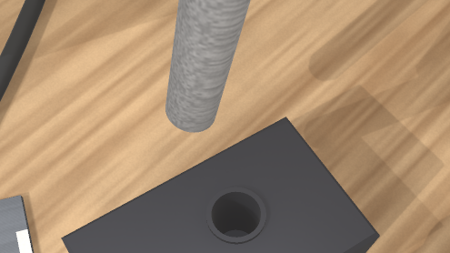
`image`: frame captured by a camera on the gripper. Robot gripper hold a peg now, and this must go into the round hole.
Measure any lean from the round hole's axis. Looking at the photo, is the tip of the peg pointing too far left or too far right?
It's pointing too far left.
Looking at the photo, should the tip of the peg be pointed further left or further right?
It should be pointed further right.
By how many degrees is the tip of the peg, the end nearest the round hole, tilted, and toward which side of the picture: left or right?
13° to the left
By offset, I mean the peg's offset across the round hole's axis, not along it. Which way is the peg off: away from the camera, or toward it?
away
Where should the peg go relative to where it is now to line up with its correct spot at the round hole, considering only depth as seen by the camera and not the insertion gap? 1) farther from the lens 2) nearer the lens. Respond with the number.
2
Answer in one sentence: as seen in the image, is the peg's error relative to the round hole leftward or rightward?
Its error is leftward.
